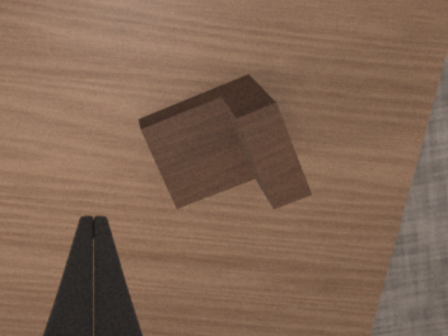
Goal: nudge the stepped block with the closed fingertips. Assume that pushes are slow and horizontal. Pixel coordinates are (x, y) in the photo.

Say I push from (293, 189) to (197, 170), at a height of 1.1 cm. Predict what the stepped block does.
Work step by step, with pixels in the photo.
In the photo, it goes mostly left.
The center of mass is at (231, 142). Projected to the push's height, it's at (228, 138).
The push's line passes below the center of mass.
Pushing left, below the center of mass, turns it clockwise.
Answer: It slides, and turns clockwise by about 30° (seen from above).
